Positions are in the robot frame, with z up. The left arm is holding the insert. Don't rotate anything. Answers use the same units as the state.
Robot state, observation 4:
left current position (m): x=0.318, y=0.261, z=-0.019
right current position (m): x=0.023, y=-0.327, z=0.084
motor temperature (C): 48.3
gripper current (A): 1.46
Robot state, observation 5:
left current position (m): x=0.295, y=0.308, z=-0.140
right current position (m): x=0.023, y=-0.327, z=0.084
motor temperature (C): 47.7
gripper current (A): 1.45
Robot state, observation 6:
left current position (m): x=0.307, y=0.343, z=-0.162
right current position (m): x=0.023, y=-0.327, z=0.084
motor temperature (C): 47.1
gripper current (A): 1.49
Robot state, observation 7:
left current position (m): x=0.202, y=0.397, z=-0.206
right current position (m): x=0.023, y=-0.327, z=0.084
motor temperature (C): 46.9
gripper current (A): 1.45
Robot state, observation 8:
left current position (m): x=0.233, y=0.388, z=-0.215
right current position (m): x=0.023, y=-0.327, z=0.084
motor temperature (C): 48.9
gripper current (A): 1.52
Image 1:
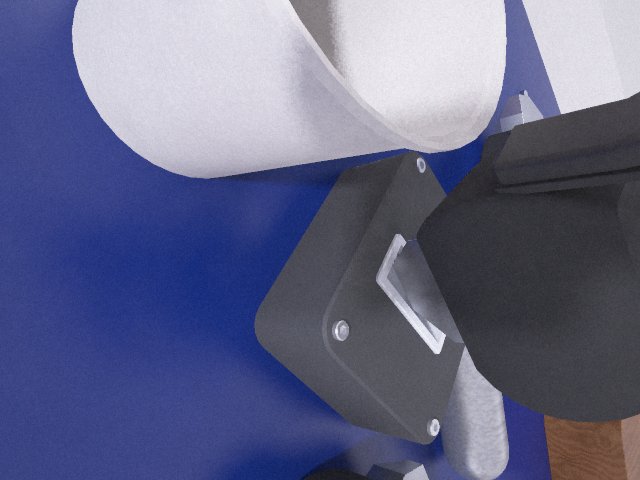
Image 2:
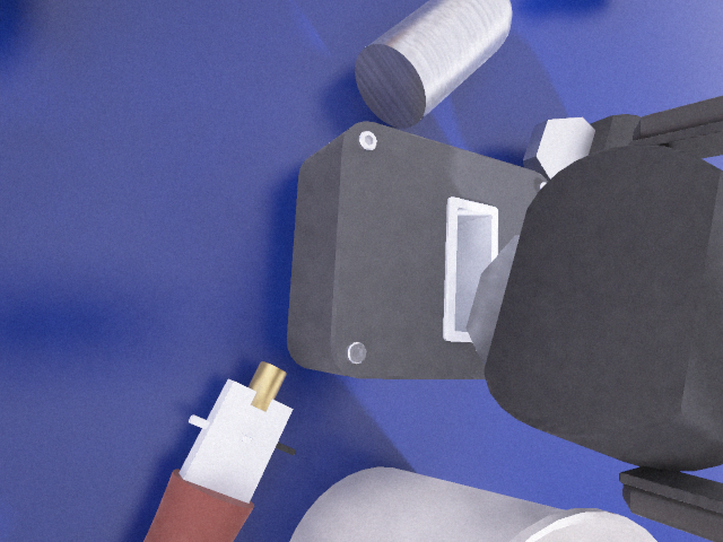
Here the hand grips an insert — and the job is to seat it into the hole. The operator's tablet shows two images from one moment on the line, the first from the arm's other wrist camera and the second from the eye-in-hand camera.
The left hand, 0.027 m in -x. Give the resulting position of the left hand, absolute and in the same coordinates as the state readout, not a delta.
x=0.206, y=0.388, z=-0.215
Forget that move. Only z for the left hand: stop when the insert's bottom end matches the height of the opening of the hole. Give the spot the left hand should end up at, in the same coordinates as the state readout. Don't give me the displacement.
x=0.233, y=0.388, z=-0.216
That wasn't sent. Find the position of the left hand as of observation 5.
x=0.295, y=0.308, z=-0.140
